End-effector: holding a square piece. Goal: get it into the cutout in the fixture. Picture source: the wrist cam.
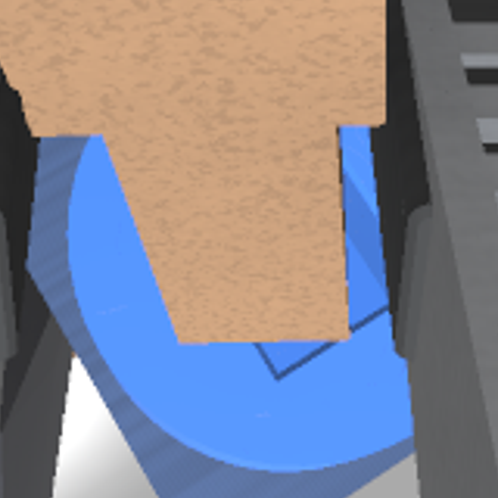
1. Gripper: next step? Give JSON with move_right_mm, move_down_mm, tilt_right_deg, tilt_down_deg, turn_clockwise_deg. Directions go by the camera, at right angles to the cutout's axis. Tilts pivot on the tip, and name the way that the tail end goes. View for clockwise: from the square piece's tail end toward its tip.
{"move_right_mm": 5.3, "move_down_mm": -3.6, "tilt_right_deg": 6, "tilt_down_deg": 11, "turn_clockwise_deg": -31}
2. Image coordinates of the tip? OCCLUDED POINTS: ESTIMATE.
[263, 259]
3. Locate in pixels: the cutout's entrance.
[304, 254]
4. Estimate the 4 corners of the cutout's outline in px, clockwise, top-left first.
[189, 227], [328, 141], [419, 282], [278, 372]
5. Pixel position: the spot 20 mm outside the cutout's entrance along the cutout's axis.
[317, 224]
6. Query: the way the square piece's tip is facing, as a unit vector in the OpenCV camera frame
[0.10, 0.51, 0.86]
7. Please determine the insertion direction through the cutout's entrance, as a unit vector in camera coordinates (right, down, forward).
[0.00, 0.34, 0.94]
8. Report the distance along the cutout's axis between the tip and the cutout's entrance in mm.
Hard to tell from nearly end-on: about 12 to 31 mm. A side view would help.
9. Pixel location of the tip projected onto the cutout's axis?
[318, 221]
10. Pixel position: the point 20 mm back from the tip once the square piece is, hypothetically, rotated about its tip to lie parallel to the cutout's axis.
[272, 224]
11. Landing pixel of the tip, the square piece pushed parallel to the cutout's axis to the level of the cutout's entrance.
[255, 288]
